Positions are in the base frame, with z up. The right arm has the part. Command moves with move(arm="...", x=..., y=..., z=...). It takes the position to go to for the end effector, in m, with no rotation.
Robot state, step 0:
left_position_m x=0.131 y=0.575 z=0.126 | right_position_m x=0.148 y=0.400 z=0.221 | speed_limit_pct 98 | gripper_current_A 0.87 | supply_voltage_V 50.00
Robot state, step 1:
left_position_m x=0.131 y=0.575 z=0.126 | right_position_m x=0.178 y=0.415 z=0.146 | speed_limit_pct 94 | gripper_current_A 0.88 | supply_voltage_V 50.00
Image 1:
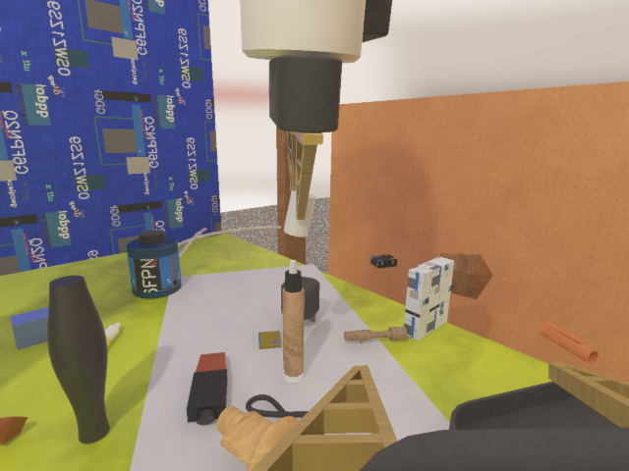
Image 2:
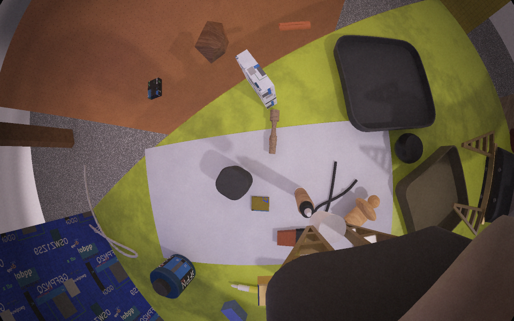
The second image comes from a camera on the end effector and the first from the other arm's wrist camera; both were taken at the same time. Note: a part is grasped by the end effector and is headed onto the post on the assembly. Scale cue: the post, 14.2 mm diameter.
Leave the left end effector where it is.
move(arm="left", x=0.131, y=0.575, z=0.126)
